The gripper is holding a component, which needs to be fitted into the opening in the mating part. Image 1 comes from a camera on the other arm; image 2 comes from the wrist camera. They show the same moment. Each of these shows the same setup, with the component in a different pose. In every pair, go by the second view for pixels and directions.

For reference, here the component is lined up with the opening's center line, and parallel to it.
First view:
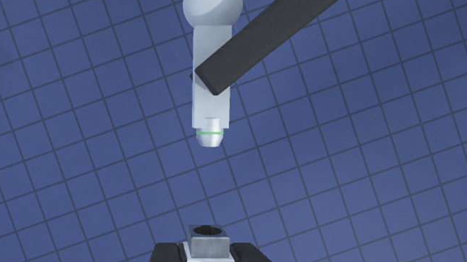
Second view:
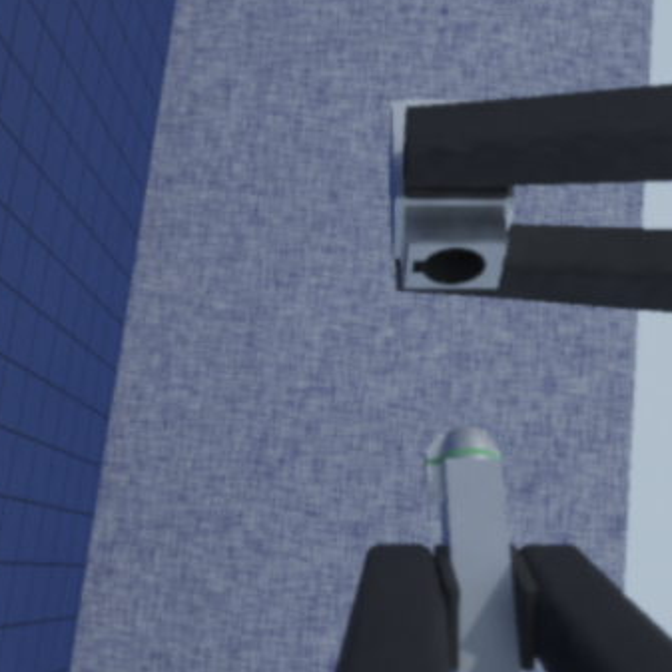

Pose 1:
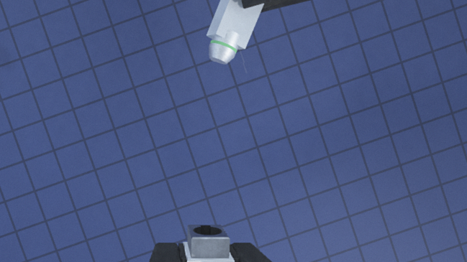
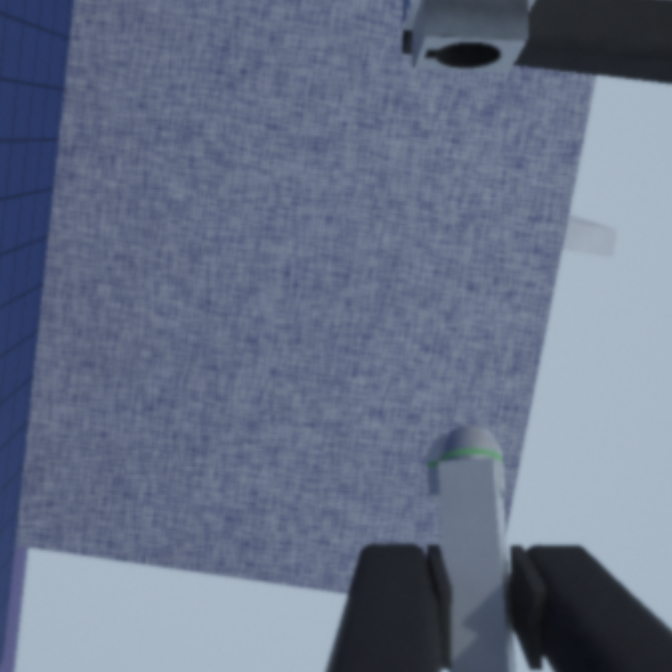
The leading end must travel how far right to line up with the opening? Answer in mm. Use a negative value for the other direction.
-1
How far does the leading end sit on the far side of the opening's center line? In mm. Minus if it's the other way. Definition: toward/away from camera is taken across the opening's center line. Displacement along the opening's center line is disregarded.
-2
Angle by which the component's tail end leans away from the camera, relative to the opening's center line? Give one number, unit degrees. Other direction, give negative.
-21
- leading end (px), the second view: [468, 434]
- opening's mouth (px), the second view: [468, 55]
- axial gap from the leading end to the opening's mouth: 58 mm

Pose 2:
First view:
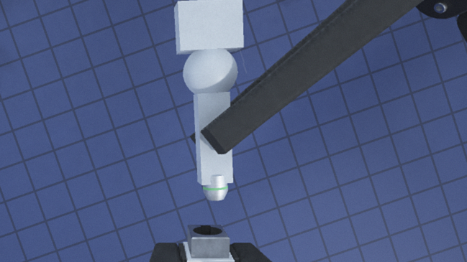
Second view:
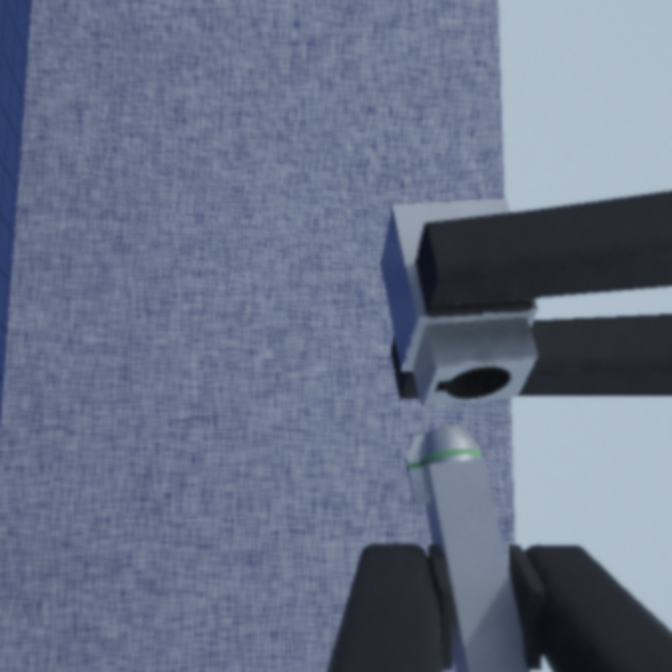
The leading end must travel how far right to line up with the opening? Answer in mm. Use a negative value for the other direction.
7
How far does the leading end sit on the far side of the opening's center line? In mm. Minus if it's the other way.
-6
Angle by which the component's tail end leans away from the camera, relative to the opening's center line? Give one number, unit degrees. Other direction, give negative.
4
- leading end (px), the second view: [443, 434]
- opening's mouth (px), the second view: [478, 383]
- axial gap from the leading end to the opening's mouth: 10 mm

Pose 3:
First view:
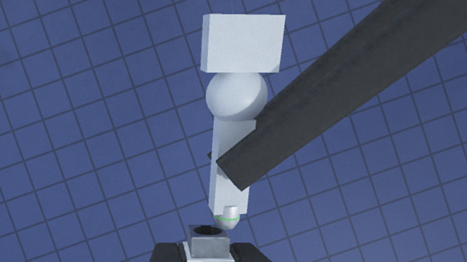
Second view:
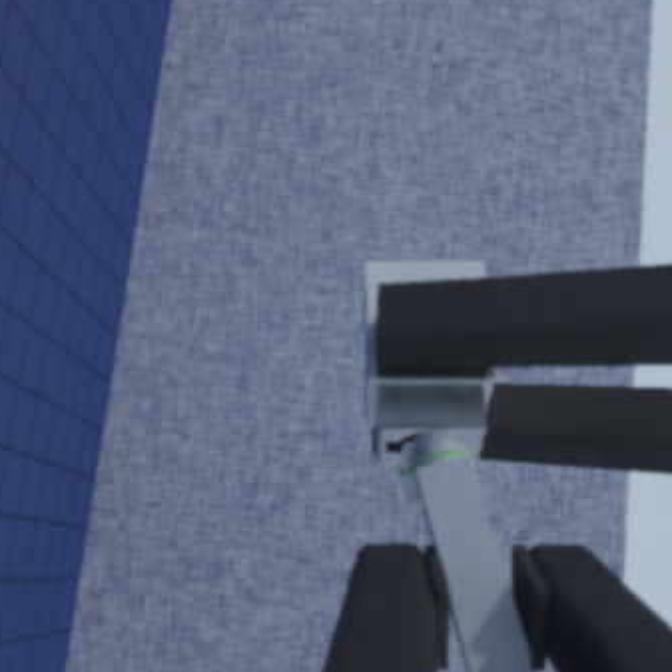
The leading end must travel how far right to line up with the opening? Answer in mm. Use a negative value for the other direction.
0
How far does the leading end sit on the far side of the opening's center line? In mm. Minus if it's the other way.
-6
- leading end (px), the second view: [432, 439]
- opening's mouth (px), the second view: [429, 447]
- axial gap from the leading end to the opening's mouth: 2 mm

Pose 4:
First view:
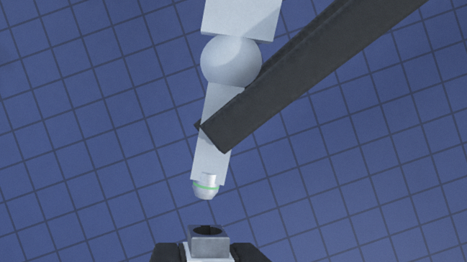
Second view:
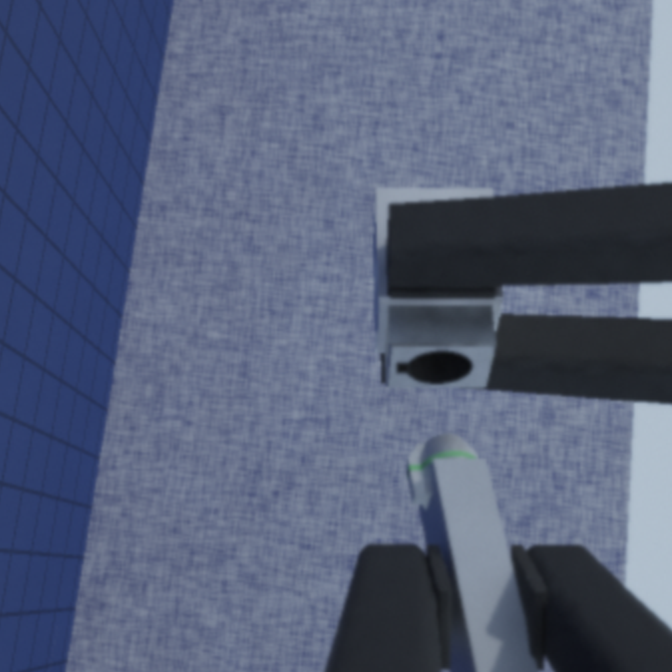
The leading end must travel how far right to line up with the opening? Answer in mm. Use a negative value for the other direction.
0
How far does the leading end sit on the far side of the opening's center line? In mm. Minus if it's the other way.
2
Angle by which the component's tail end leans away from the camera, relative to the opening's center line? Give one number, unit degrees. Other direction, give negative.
-8
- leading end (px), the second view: [443, 446]
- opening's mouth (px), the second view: [439, 367]
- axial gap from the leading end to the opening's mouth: 12 mm

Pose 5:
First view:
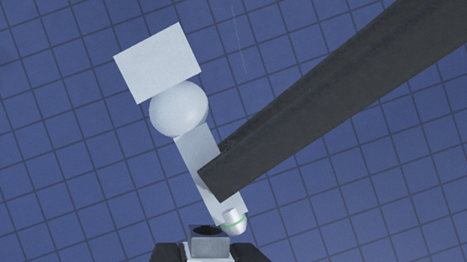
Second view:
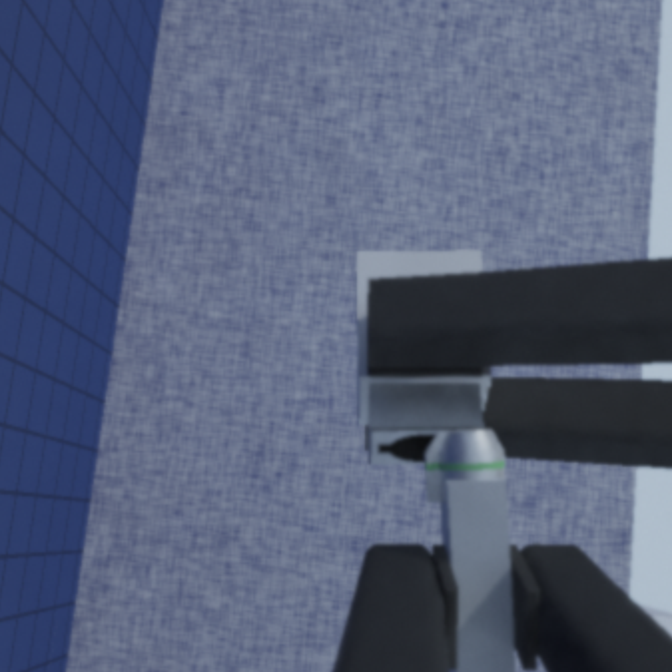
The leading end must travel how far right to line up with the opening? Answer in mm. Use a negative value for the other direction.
-6
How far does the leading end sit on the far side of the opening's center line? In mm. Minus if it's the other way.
-9
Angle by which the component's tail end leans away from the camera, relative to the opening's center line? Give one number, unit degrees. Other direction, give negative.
27
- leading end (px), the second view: [468, 430]
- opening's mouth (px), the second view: [423, 448]
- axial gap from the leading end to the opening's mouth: 2 mm
